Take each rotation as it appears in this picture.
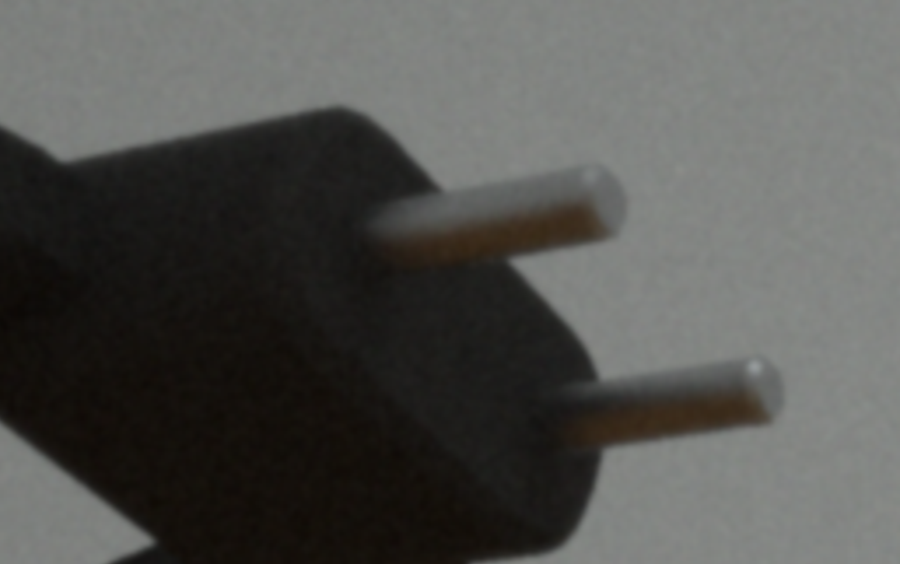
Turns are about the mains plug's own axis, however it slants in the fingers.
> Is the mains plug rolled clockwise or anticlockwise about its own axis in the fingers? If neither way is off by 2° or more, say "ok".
Clockwise
